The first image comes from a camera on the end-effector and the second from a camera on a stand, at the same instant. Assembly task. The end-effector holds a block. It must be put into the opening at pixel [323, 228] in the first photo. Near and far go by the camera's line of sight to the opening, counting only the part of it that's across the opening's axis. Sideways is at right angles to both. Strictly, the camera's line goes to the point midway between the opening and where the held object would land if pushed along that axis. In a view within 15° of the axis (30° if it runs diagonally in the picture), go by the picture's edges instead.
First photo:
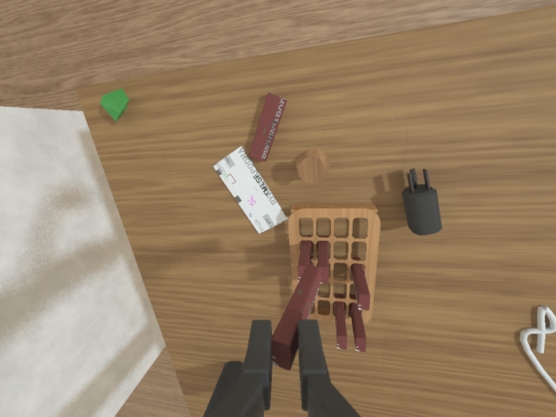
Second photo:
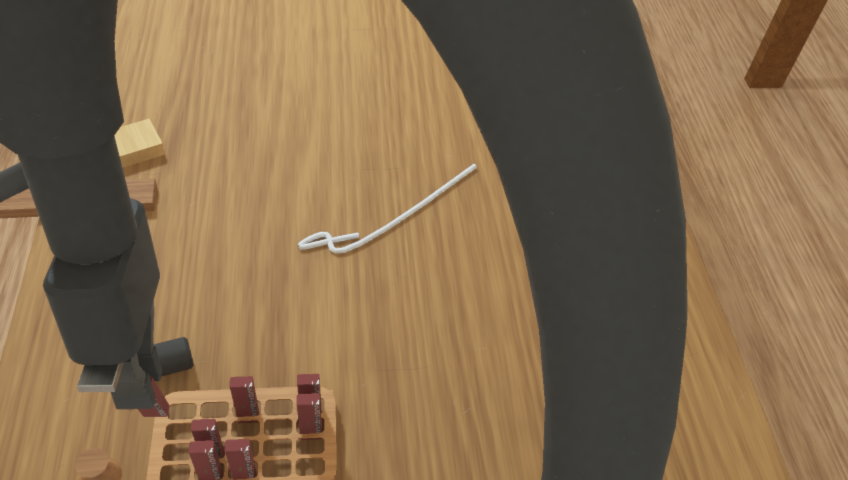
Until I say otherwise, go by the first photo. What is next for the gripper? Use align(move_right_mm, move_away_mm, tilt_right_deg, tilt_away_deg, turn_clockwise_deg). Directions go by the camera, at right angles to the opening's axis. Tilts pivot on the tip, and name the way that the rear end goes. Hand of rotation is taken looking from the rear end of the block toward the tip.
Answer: align(6.5, 0.6, 12, -1, -2)
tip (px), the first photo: [313, 276]
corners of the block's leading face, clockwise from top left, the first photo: [306, 264], [320, 266], [319, 288], [306, 284]
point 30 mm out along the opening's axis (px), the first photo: [323, 241]
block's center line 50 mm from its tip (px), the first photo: [289, 335]
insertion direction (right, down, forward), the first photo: [0.20, -0.35, 0.91]
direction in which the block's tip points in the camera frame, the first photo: [0.39, -0.36, 0.85]
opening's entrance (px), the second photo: [177, 451]
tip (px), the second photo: [156, 410]
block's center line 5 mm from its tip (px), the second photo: [154, 408]
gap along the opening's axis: 82.8 mm
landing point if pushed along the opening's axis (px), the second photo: [175, 459]
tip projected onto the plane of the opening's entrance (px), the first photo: [317, 227]
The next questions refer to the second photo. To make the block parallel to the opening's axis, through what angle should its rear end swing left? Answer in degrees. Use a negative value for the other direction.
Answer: -4
